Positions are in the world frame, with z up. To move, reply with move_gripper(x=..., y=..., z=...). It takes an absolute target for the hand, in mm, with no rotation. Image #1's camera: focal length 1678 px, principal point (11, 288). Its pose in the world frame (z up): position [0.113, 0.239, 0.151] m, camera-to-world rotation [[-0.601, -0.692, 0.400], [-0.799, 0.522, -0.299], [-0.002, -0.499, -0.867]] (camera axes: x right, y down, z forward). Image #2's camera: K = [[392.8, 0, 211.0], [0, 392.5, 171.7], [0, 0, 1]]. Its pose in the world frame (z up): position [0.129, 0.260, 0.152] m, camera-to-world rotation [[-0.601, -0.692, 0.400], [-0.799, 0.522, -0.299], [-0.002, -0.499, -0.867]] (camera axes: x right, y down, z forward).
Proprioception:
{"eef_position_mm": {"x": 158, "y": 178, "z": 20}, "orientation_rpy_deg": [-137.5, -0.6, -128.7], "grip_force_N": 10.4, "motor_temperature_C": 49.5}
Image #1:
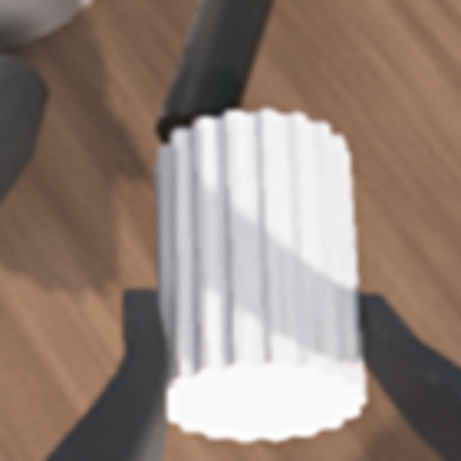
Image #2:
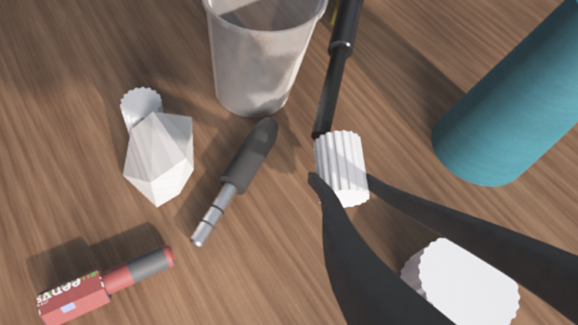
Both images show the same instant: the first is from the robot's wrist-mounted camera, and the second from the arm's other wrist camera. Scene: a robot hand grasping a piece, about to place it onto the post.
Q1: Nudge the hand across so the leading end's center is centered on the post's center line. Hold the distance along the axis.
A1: move_gripper(x=163, y=182, z=16)
